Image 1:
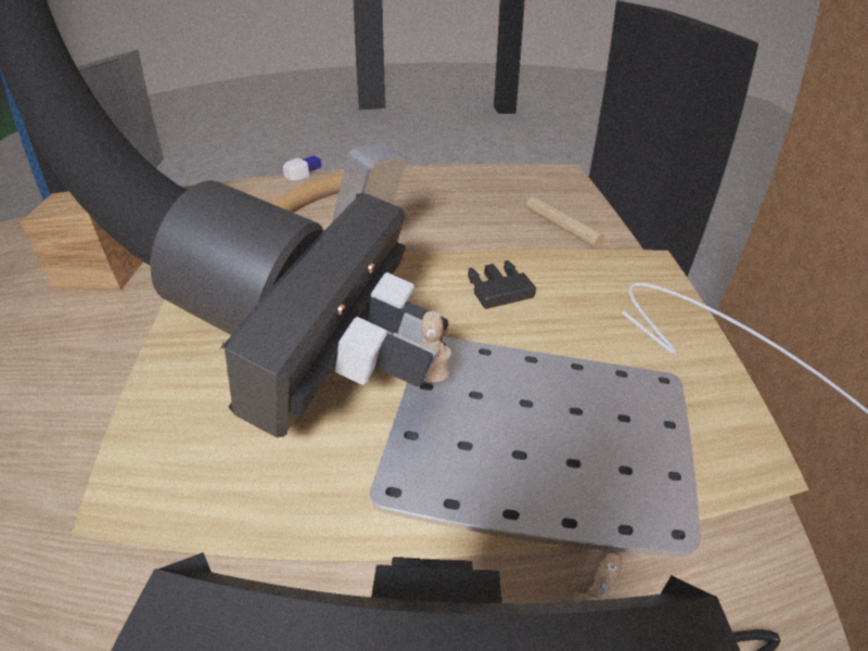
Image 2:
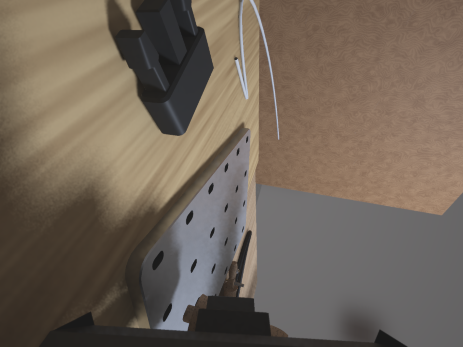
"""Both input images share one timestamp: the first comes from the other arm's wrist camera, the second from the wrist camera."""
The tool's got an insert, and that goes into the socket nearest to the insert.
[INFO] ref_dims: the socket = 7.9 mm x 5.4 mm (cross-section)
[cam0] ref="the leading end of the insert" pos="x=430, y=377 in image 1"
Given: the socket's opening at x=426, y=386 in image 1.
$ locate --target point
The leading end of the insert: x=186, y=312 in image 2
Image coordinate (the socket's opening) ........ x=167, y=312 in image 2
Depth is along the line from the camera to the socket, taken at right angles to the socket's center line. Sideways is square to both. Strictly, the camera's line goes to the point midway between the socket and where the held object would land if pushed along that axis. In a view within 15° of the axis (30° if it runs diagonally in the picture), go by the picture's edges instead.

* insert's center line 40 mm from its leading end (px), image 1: x=432, y=323
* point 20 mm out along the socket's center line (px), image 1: x=426, y=362
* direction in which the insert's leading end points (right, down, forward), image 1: [-0.02, 0.73, 0.69]
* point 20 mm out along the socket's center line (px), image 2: x=208, y=326
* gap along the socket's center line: 8 mm
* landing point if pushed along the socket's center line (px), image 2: x=170, y=307
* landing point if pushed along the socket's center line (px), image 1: x=430, y=387

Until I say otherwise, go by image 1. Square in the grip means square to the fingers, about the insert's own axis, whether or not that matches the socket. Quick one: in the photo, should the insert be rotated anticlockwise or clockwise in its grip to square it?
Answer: It should be rotated clockwise in its grip.

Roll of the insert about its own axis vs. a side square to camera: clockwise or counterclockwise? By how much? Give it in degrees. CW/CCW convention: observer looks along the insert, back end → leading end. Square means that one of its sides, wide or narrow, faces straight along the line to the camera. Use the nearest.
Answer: clockwise, 4 degrees

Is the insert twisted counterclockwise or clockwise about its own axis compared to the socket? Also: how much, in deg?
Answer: counterclockwise, 8 degrees

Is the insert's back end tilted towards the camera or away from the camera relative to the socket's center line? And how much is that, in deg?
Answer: 0 degrees
